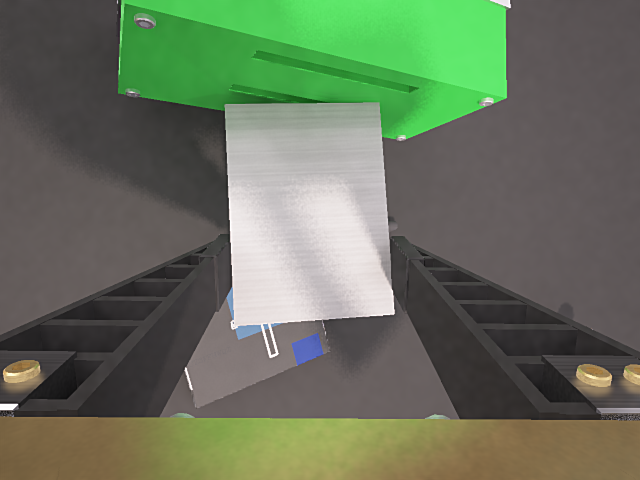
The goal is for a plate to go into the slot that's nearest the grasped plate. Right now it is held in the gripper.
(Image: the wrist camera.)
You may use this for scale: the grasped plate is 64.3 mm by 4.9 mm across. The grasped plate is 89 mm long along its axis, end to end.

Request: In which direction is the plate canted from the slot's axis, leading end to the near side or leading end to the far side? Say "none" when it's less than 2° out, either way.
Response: none
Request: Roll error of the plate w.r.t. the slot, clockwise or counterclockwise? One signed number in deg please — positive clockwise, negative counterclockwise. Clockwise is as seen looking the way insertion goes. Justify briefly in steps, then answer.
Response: Across its leading end, its midline runs from (225,106) to (377,104)
Matched to the slot, that would run from (227,95) to (368,113)
So it's rolled about 19° counterclockwise
Answer: -19
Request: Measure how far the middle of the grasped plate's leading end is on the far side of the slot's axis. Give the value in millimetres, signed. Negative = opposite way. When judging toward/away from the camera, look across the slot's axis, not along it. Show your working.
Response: Leading end at (303,105), slot at (307,101)
Gap along the axis ≈ 2.7 mm
Pushed straight in, it lands at (303,98)
Its miss has a component of 2.5 px to the near side
Scale that way ≈ 0.88 px/mm
Offset = 2.5 / 0.88 = 2.8 mm
Answer: -2.8
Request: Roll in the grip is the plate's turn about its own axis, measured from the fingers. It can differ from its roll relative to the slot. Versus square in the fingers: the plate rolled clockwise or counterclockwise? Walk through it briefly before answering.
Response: Across its leading end, its midline runs from (225,106) to (377,104)
Square in the fingers, that would run from (226,109) to (379,101)
So it's rolled about 6° clockwise
Answer: clockwise
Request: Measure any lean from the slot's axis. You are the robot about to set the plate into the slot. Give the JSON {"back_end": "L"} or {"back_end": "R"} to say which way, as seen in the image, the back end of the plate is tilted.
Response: {"back_end": "R"}
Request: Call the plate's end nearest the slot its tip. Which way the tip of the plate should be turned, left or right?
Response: It should be turned to the right.
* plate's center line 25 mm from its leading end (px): (306,163)
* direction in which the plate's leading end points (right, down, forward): [-0.06, -1.00, 0.07]
